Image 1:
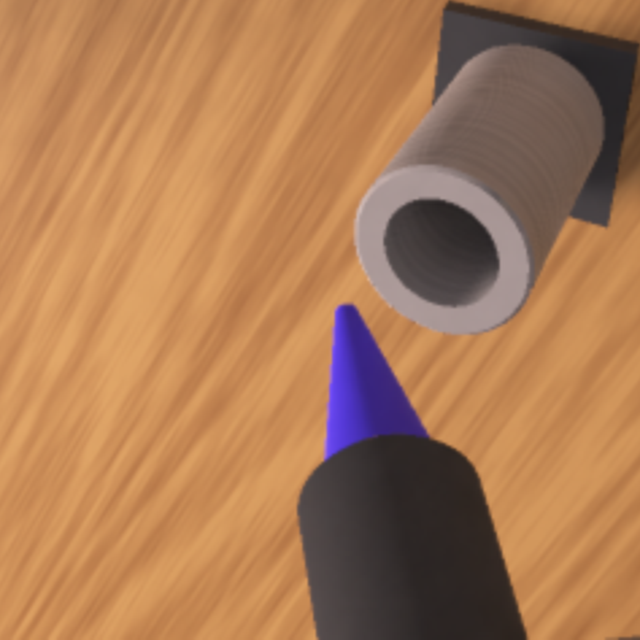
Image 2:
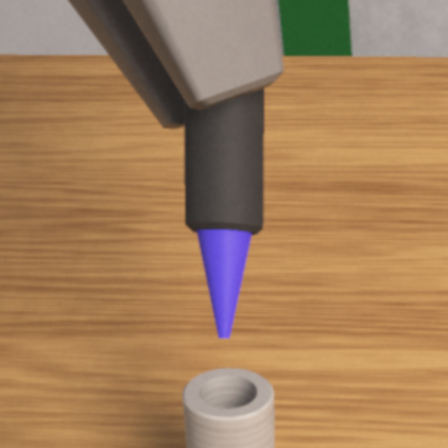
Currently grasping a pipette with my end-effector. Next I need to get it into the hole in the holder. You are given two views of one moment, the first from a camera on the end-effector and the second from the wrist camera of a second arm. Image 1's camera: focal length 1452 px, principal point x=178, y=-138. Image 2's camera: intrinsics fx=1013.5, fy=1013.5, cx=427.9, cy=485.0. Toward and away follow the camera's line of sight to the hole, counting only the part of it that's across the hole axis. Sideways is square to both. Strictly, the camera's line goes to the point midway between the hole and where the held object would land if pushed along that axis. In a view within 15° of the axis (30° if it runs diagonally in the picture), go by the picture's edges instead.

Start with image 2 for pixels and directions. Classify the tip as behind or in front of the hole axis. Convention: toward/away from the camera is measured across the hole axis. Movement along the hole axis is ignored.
in front
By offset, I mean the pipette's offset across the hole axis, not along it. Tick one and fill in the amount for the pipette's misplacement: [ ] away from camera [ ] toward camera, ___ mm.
Toward camera, 3.7 mm
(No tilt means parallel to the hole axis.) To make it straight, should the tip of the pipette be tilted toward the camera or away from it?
The tip should be tilted 32° away from the camera.
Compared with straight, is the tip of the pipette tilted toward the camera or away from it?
The tip is tilted 32° toward the camera.
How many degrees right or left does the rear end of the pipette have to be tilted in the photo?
3° left.
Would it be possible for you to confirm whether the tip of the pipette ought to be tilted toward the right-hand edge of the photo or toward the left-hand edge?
It ought to be tilted toward the right-hand edge.
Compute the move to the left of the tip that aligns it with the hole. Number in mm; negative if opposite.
-0.3
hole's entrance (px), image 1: x=440, y=253
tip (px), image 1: x=346, y=311
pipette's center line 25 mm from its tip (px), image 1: x=409, y=590
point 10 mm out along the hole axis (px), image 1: x=403, y=312
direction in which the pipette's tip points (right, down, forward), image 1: [-0.06, -0.43, 0.90]
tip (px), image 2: x=224, y=338
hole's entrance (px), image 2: x=228, y=391
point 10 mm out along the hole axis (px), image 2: x=226, y=344
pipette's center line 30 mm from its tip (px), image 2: x=224, y=152
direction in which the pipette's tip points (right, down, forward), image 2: [-0.03, 0.99, 0.14]
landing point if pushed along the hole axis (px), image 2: x=227, y=404
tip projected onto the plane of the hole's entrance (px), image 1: x=401, y=232
